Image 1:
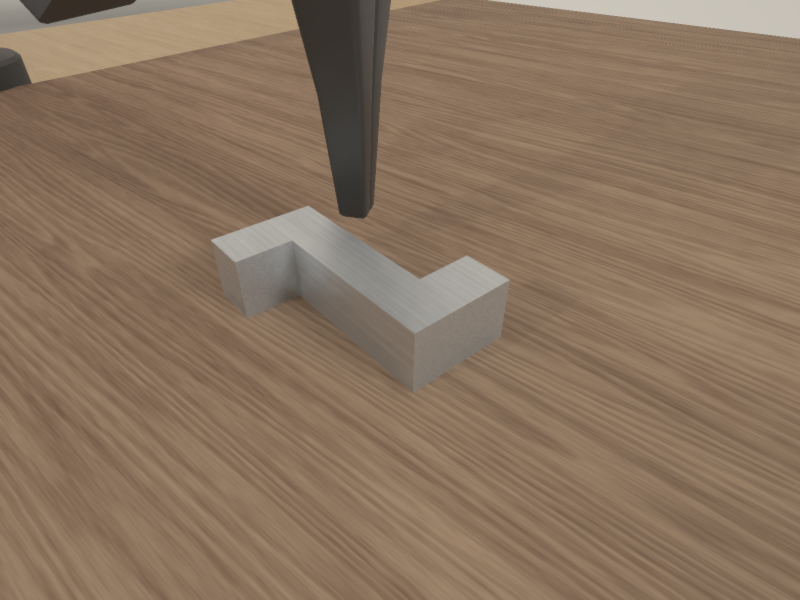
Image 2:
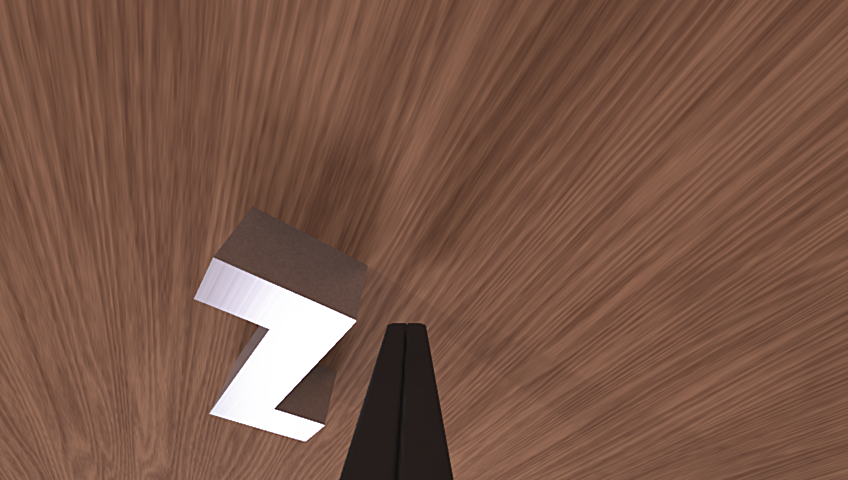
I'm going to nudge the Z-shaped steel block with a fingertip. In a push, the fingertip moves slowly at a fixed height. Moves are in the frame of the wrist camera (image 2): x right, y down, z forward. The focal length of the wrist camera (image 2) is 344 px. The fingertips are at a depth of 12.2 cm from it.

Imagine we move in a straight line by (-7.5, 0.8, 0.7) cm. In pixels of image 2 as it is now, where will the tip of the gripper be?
(207, 348)

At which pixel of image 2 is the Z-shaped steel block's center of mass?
(283, 344)

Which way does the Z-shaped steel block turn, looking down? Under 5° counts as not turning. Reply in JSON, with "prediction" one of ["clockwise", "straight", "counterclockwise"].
{"prediction": "counterclockwise"}

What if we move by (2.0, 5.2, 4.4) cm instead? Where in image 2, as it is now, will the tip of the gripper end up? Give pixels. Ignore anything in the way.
(452, 415)

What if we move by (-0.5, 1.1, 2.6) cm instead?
(398, 342)

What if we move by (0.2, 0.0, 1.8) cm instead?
(413, 319)

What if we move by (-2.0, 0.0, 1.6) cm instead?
(360, 321)

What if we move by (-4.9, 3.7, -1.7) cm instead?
(244, 467)

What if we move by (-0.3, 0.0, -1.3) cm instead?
(394, 343)

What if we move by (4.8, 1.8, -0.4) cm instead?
(547, 386)
